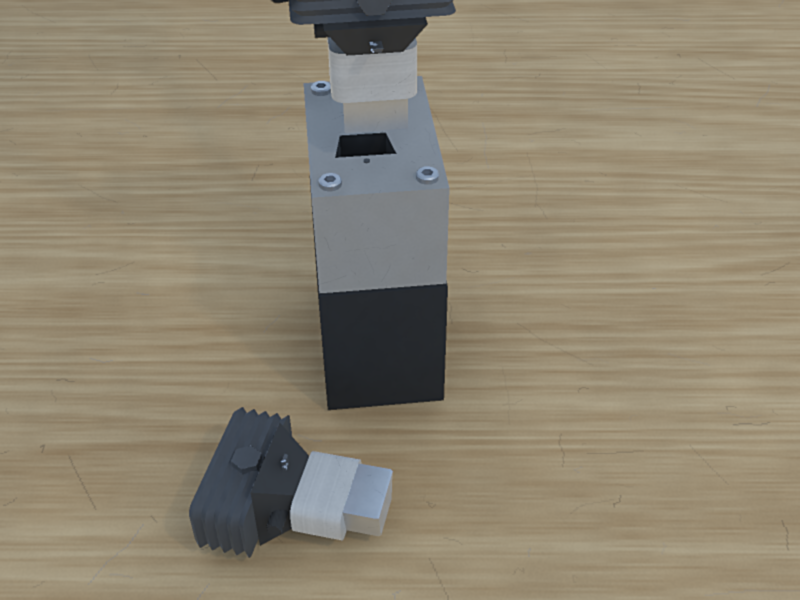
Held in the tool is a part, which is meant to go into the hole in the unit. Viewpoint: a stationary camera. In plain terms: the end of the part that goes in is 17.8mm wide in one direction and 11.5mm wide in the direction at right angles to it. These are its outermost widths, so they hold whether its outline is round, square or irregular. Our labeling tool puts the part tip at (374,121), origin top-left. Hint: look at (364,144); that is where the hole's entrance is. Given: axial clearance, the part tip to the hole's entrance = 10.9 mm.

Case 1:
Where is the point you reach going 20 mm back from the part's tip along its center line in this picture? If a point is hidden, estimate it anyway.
(372,58)

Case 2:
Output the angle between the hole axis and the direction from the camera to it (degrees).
56

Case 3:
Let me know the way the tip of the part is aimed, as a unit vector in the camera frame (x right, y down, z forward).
[0.01, 0.74, 0.67]

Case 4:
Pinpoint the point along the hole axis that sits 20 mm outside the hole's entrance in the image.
(362,85)

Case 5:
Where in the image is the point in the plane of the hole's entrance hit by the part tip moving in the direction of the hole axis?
(375,153)

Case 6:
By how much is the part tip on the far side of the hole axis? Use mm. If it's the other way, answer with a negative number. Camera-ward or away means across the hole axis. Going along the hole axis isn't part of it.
-5

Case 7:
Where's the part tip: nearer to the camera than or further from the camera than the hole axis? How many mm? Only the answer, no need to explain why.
5 mm nearer

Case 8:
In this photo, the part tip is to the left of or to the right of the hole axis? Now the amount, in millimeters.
3 mm right
